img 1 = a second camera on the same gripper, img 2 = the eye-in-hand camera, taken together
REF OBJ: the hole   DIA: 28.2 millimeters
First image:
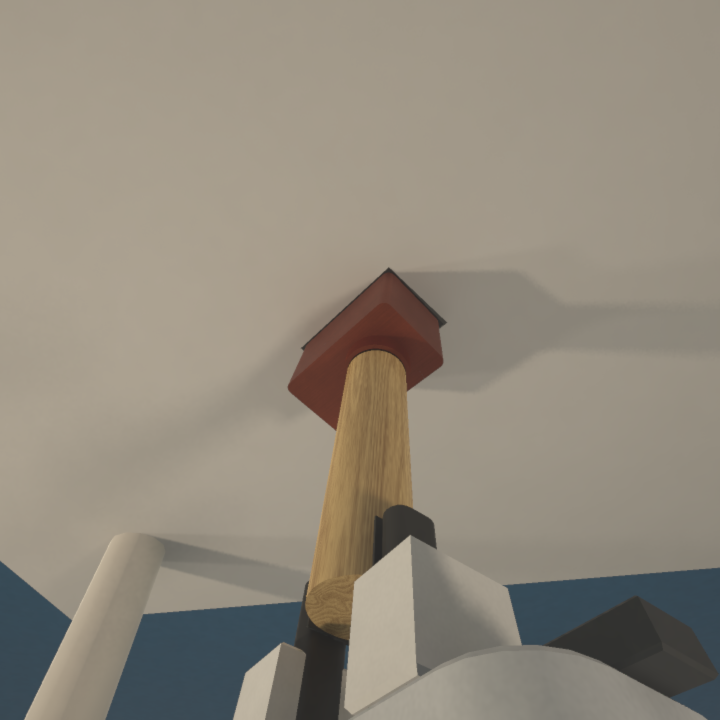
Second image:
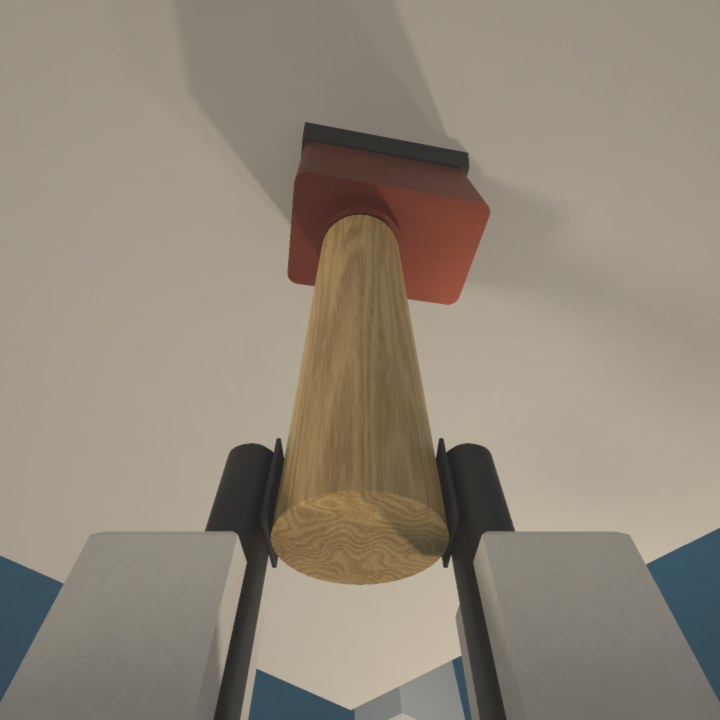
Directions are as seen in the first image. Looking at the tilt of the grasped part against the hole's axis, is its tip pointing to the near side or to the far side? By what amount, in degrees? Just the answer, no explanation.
far side, 1°

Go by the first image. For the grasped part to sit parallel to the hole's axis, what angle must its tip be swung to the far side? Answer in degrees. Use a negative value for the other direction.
-1

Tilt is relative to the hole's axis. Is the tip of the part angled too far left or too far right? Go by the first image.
Too far left

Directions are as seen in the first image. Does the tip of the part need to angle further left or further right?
Further right
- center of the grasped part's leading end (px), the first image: (376, 376)
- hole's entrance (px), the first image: (376, 374)
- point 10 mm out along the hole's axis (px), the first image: (374, 386)
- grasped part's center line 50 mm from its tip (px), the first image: (371, 446)
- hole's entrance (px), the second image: (359, 251)
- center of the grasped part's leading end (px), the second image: (360, 252)
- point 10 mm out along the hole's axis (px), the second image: (360, 263)
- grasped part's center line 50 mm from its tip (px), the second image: (360, 328)
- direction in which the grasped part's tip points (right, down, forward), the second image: [0.00, -0.61, 0.79]
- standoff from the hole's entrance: 0.0016 m
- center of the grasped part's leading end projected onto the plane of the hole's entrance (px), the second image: (359, 251)
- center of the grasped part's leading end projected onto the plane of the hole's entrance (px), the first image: (376, 374)
